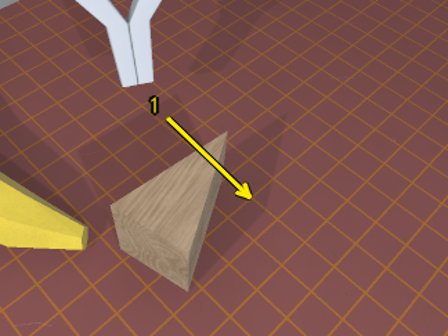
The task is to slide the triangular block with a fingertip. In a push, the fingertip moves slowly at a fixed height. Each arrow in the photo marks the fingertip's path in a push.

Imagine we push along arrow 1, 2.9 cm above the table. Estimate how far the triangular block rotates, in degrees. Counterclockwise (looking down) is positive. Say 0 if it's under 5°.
-53
